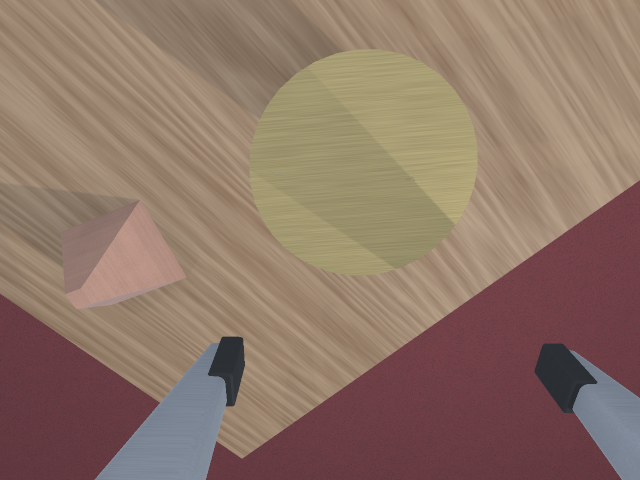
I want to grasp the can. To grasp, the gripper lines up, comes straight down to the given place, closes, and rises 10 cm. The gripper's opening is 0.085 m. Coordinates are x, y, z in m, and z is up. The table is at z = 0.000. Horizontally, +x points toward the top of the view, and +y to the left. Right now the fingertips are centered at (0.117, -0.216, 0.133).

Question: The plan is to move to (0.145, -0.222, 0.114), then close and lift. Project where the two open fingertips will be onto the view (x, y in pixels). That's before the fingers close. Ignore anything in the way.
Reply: (269, 236) and (545, 242)

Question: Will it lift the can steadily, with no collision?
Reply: No.
